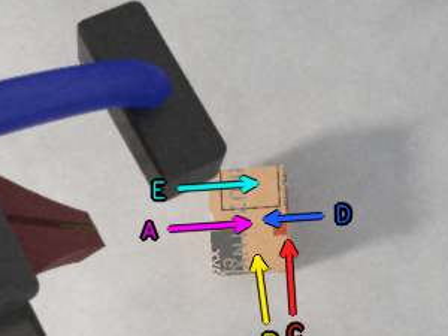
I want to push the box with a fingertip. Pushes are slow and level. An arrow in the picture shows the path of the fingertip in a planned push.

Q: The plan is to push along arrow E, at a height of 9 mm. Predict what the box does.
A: It slides, and turns clockwise by about 40° (seen from above).
